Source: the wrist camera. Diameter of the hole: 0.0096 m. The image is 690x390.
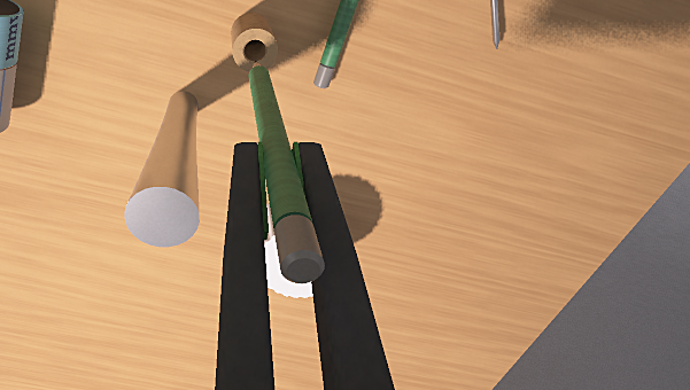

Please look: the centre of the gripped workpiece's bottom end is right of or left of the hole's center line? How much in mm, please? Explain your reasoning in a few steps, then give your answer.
Leading end at [255, 61], hole at [255, 51]
Gap along the axis ≈ 4.7 mm
Pushed straight in, it lands at [254, 58]
Its miss has a component of 1.9 px left
Scale that way ≈ 2.31 px/mm
Offset = 1.9 / 2.31 = 0.8 mm
Answer: 0.8 mm left

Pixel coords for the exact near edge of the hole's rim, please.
[252, 40]

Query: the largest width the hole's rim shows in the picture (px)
22

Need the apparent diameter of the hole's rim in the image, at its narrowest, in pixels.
21

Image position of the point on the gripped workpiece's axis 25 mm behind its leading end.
[260, 82]

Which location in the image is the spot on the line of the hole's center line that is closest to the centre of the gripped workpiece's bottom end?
[255, 54]

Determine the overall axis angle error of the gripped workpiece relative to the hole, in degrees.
0
